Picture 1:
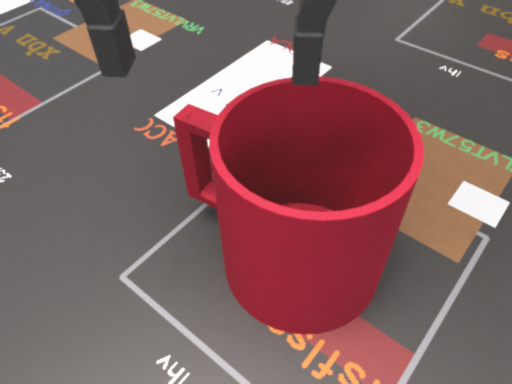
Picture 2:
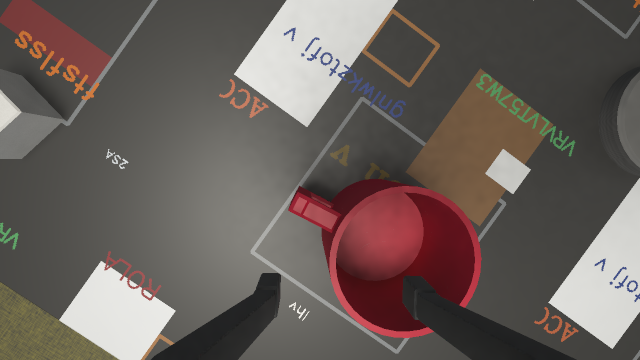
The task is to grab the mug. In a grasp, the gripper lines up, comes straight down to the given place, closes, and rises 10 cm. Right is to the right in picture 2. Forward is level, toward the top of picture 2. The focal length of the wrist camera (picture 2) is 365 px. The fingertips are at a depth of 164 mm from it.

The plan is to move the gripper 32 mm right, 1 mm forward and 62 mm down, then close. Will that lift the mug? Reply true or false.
false

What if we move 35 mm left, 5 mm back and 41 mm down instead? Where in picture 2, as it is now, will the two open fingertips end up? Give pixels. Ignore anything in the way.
(222, 271) and (321, 273)

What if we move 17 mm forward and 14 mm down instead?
(282, 241) and (395, 244)
